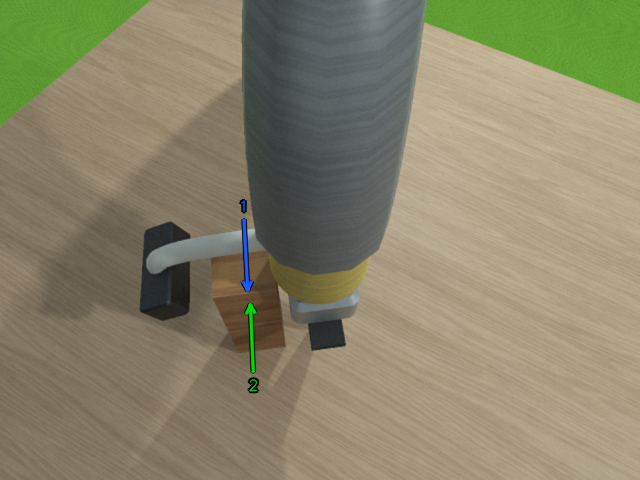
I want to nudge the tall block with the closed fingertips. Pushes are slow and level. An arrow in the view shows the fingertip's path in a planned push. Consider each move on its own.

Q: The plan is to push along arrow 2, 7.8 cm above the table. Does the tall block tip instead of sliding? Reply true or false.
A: true

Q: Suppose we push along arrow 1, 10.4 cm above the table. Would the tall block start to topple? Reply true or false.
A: true
